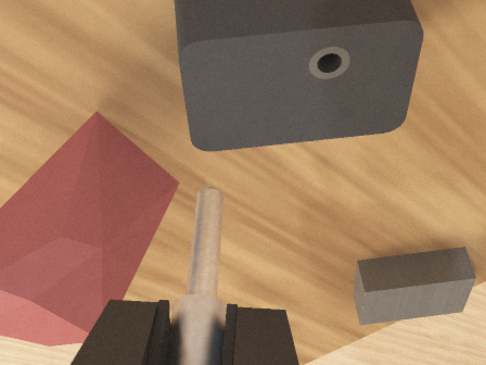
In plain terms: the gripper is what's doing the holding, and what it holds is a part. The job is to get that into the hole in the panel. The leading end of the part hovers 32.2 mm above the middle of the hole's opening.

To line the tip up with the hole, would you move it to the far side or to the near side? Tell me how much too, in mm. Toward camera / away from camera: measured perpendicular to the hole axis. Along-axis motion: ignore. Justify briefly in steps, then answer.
Tip at (211, 193), hole at (329, 63)
Gap along the axis ≈ 32.2 mm
Pushed straight in, it lands at (196, 46)
Its miss has a component of 43.0 px to the near side
Scale that way ≈ 4.42 px/mm
Offset = 43.0 / 4.42 = 9.7 mm
Final answer: 9.7 mm to the far side

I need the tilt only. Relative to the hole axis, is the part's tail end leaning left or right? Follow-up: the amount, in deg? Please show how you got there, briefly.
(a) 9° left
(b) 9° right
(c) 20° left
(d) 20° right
Tip at (211, 193)
20 mm back along its center line: (198, 321)
If it were straight, that would be at (223, 317)
The difference has a component of 25.5 px left
At about 7.86 px/mm, that's 25.5 / 7.86 = 3.2 mm
Its tail end leans asin(3.2 / 20) = 9° that way, so its tip points right
Final answer: a

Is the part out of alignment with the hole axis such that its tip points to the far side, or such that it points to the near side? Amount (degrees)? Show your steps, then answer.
Tip at (211, 193)
20 mm back along its center line: (198, 321)
If it were straight, that would be at (223, 317)
The difference has a component of 1.3 px to the far side
At about 3.92 px/mm, that's 1.3 / 3.92 = 0.3 mm
Its tail end leans asin(0.3 / 20) = 1° that way, so its tip points to the near side
Final answer: 1° to the near side
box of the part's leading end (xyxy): [201, 187, 220, 198]
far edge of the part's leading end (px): (213, 198)
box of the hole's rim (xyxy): [317, 53, 341, 72]
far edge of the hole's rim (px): (330, 72)
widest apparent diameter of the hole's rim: 25 px
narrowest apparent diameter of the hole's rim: 18 px
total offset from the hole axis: 24.4 mm
